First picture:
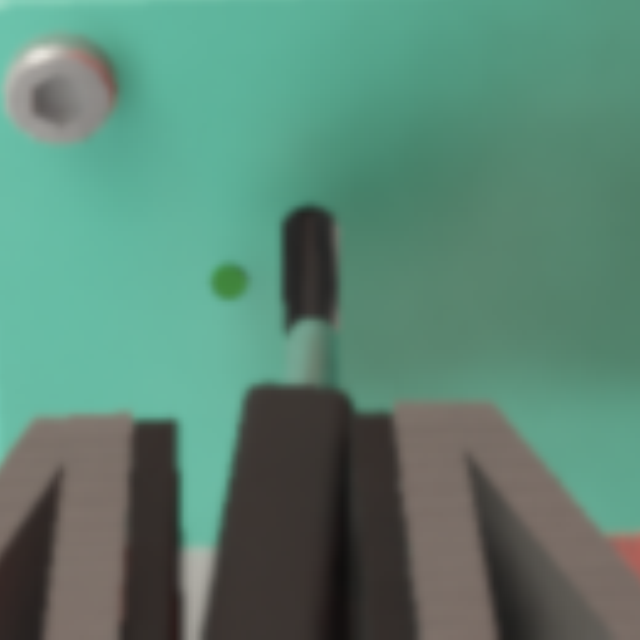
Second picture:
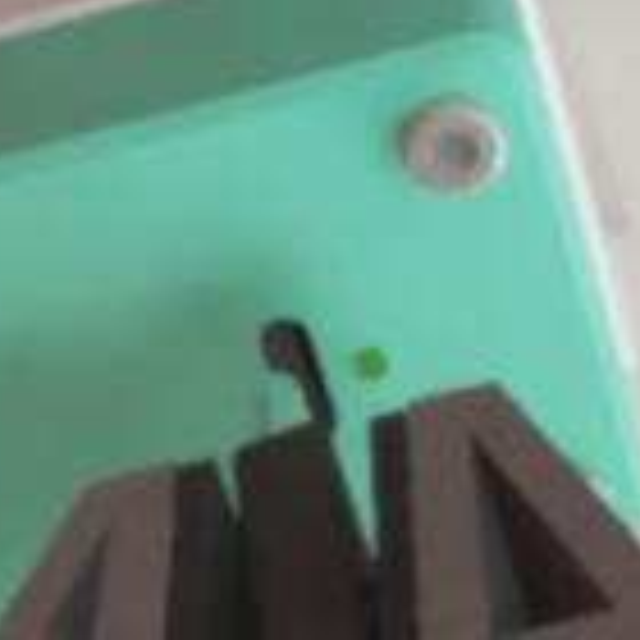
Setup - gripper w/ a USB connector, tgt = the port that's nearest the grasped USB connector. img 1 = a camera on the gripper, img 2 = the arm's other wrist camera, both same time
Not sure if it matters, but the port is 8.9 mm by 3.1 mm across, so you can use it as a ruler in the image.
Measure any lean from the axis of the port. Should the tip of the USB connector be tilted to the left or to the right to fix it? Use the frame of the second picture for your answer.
The tip should be tilted to the right.

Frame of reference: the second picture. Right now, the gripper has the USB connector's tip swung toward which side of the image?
Left

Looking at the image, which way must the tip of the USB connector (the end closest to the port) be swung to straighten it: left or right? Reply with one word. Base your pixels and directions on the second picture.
right

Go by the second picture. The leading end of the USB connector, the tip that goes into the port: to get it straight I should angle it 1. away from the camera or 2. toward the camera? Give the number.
2

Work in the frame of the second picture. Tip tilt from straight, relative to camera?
2° away from the camera.

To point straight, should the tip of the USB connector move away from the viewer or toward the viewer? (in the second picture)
toward

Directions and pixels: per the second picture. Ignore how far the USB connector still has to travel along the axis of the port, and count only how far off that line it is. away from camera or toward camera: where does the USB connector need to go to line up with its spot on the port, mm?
away from camera, 1.7 mm

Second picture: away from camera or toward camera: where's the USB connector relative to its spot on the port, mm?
toward camera, 1.7 mm

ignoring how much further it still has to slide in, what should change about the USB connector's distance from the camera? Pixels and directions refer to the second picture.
make it farther
